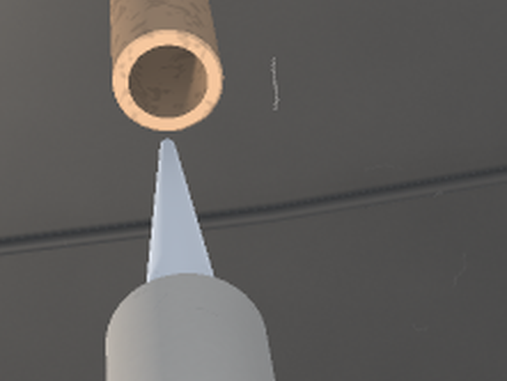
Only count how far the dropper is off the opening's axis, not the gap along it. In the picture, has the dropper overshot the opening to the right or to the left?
It has overshot to the left.

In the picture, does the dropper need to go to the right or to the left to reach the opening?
It needs to go to the right.

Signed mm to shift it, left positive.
-1 mm

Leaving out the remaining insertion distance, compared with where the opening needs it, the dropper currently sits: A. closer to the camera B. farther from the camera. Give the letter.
B

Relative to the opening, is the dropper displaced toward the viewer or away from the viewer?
Away from the viewer
